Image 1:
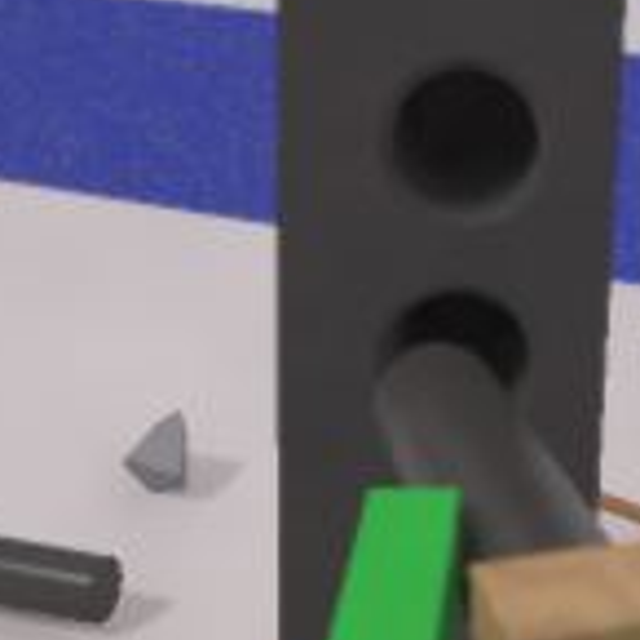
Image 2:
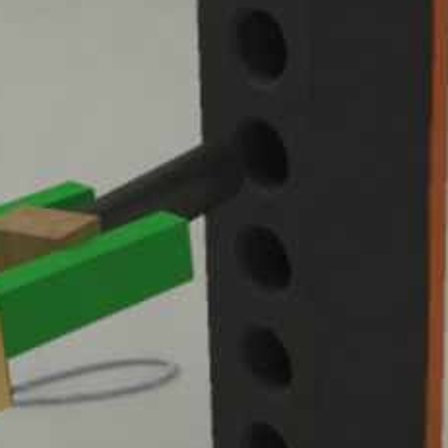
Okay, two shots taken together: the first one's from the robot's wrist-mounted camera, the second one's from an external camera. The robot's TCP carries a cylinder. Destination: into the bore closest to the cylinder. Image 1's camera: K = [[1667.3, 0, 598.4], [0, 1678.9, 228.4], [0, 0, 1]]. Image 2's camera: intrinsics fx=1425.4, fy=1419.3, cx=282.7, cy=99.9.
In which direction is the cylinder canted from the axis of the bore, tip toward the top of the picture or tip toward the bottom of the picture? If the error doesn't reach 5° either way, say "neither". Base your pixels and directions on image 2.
Up

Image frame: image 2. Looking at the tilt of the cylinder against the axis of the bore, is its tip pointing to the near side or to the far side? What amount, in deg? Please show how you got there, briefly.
If it were straight, the cylinder would be seen about 53° from end-on
It's seen about 37° from end-on
Its rear end leans 53 - 37 = 16° to the near side, so its tip points to the far side
Answer: Far side, 16°
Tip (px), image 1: (435, 403)
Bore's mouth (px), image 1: (457, 362)
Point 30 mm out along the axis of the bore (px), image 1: (436, 467)
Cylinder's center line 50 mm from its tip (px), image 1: (562, 616)
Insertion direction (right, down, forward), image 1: [-0.01, -0.28, 0.96]
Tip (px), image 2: (217, 170)
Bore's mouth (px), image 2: (259, 157)
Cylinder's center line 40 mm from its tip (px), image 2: (114, 227)
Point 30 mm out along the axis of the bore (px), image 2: (158, 190)
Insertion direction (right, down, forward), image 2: [0.73, -0.22, 0.65]
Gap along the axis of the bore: 11.6 mm
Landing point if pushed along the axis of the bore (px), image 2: (254, 158)
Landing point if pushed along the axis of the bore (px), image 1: (443, 366)

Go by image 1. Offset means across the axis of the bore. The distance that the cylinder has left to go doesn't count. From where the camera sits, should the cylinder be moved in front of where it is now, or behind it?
in front

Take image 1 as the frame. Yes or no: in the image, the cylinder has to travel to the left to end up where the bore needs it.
No

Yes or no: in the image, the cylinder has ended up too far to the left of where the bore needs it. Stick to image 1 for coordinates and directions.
Yes

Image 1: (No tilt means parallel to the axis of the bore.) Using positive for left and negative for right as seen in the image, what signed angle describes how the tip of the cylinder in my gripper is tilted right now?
17°

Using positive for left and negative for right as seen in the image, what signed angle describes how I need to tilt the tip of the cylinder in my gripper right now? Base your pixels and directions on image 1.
-17°
